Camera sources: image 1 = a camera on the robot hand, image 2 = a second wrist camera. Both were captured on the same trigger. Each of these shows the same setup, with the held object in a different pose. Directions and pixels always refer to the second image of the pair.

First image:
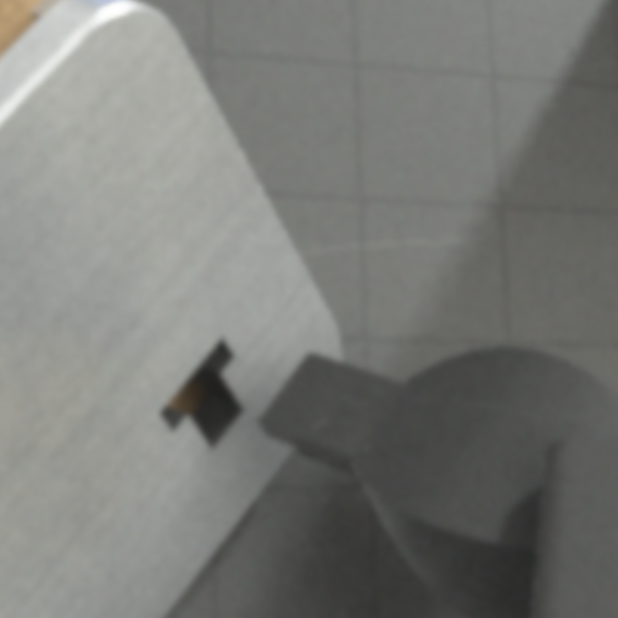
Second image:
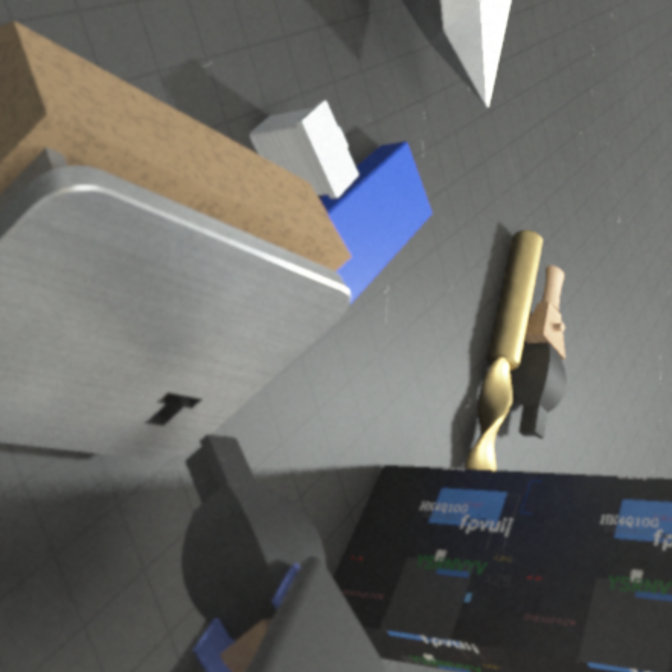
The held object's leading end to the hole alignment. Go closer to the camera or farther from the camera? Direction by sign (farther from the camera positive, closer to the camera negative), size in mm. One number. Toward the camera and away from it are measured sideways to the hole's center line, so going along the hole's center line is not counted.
1.6
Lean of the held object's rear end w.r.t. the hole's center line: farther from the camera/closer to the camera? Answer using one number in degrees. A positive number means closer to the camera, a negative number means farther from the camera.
-3
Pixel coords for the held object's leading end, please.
[206, 448]

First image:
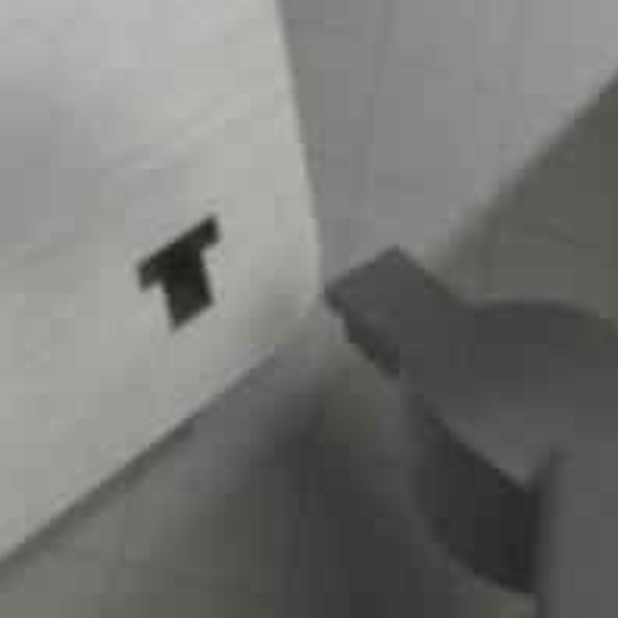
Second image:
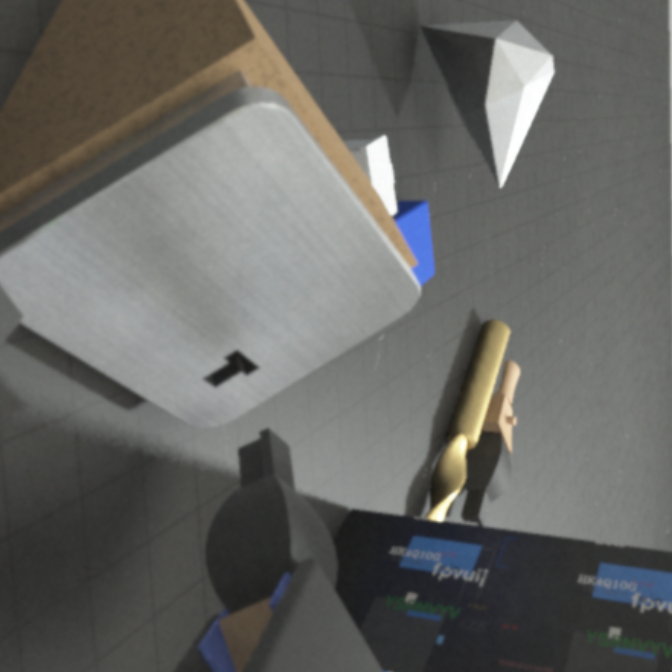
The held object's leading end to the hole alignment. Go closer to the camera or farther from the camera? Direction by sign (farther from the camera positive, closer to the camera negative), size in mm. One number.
-8.7
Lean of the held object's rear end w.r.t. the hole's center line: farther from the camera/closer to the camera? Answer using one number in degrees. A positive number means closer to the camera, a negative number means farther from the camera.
4
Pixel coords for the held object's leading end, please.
[260, 443]

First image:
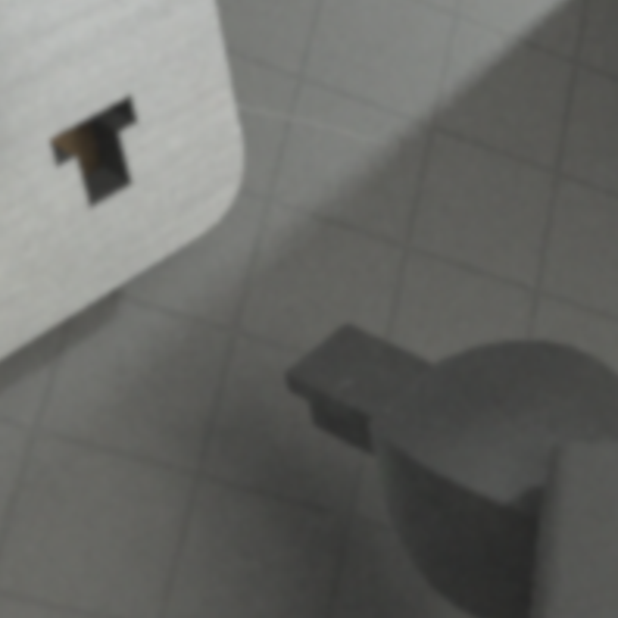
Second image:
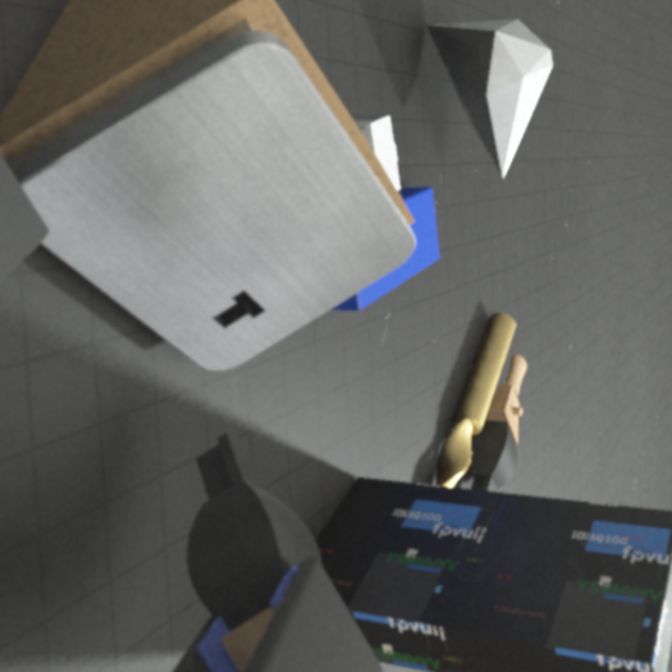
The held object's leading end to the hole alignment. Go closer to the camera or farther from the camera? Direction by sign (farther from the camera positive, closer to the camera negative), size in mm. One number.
-3.5
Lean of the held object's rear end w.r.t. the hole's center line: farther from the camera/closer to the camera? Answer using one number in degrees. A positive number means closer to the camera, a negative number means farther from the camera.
-4
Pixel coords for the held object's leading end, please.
[219, 449]
